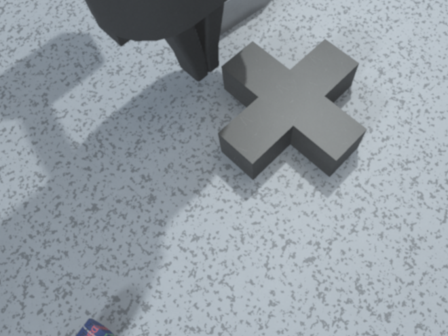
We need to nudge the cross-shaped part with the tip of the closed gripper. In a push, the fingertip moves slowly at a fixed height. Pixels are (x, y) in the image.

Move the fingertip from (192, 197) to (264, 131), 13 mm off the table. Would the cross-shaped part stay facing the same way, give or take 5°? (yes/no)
yes
